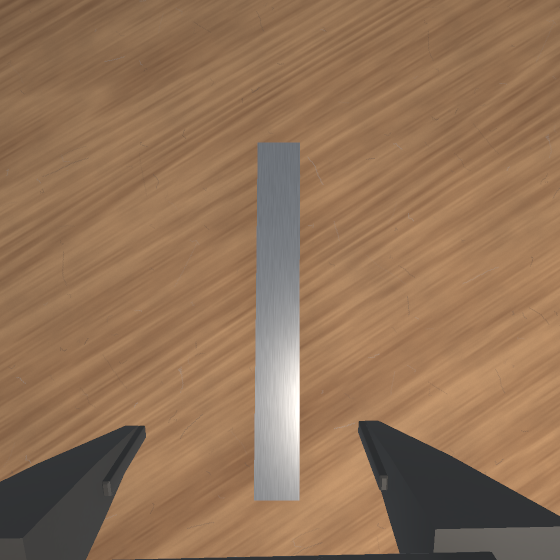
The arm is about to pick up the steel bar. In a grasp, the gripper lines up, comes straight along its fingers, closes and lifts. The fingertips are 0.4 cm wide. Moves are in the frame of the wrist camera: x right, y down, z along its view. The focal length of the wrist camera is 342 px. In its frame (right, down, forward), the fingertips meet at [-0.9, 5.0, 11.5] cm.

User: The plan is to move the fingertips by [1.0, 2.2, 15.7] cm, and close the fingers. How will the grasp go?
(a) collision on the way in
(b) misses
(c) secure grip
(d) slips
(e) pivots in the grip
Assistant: e

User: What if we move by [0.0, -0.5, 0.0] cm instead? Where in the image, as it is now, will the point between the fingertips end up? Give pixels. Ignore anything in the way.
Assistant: [252, 413]

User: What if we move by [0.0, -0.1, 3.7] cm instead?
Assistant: [259, 388]
